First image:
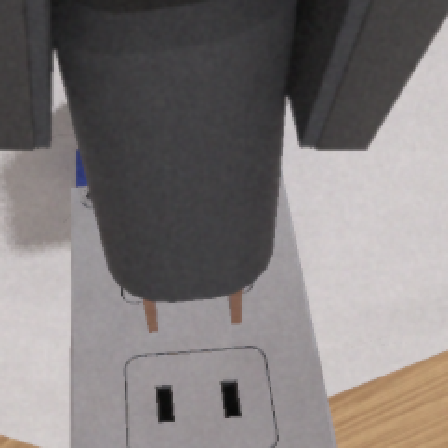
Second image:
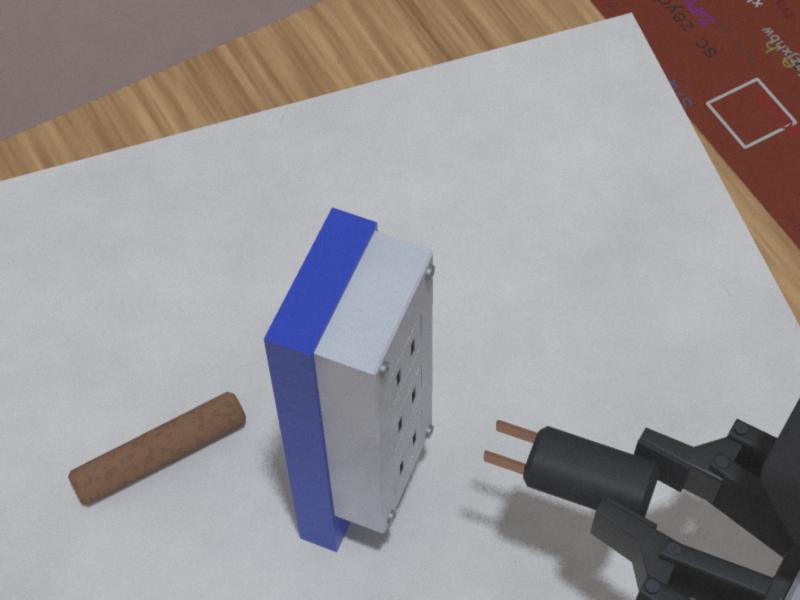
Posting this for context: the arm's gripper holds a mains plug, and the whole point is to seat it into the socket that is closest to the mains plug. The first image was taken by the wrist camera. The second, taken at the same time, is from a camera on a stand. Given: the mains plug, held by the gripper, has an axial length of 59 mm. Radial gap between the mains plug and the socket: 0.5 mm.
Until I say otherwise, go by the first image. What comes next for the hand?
It's lined up and straight, so guide it straight in.
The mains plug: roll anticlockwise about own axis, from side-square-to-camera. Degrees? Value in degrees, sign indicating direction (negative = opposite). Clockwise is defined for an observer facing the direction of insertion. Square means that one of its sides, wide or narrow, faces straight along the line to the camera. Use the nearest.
1
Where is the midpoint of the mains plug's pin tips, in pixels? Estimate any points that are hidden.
(192, 312)
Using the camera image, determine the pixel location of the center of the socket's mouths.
(197, 400)
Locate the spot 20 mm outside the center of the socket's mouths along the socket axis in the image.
(194, 350)
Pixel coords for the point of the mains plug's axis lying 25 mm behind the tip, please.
(184, 209)
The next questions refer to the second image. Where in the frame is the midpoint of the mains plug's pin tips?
(490, 440)
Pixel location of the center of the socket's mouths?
(406, 409)
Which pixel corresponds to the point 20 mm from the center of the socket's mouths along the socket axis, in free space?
(459, 428)
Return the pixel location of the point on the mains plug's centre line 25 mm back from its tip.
(557, 463)
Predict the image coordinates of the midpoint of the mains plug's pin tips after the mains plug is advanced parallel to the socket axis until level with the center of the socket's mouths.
(406, 410)
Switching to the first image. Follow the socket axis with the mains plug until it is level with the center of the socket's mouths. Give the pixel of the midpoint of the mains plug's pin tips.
(197, 400)
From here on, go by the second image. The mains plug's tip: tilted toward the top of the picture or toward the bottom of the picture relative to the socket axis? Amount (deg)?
1° down
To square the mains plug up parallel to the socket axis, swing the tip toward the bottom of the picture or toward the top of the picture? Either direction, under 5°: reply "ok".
ok
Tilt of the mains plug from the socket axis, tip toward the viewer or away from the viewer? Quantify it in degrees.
0°
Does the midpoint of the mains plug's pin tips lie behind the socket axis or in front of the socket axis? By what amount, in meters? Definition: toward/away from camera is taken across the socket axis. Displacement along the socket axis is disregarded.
0.000 m
